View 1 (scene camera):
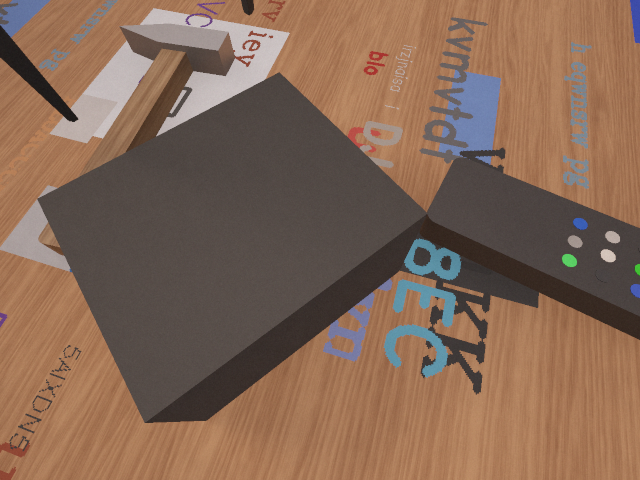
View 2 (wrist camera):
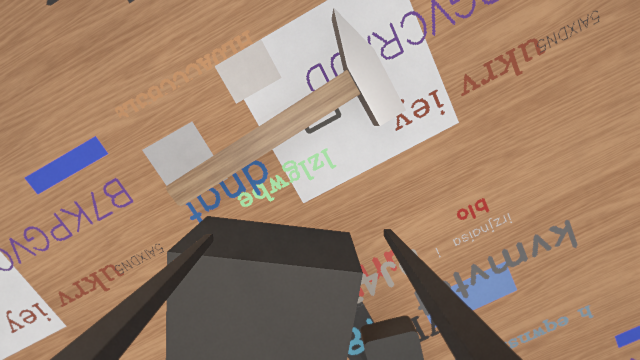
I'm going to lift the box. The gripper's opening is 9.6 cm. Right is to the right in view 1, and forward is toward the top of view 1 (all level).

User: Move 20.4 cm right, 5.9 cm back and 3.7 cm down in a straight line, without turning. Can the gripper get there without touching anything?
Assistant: No.
